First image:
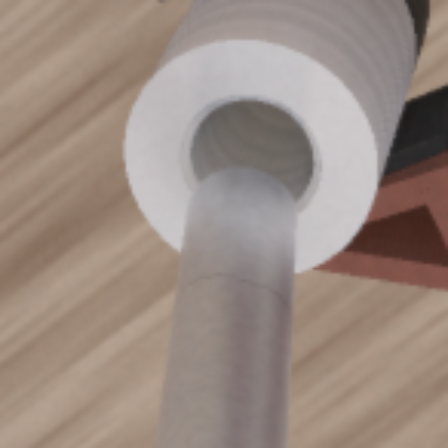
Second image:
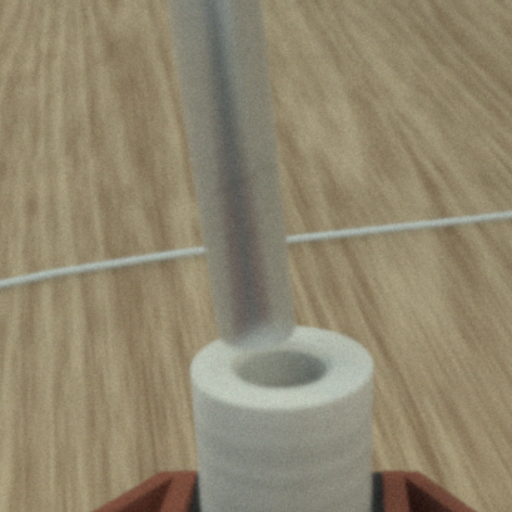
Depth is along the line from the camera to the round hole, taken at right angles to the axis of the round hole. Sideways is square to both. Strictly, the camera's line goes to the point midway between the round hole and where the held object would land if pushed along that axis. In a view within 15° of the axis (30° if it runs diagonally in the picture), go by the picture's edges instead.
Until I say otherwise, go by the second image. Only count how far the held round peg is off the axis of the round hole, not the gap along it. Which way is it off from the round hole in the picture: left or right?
Left
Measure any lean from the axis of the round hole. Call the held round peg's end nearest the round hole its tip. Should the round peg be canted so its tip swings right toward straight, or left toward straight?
Left
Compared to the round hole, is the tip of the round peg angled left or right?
Right.
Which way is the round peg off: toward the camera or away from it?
Away from the camera, 1 mm.
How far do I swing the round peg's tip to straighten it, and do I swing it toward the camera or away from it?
7°, toward the camera
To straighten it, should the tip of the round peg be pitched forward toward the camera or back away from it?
The tip should be pitched forward toward the camera.
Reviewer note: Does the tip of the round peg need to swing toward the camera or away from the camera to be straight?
The tip needs to swing 7° toward the camera.
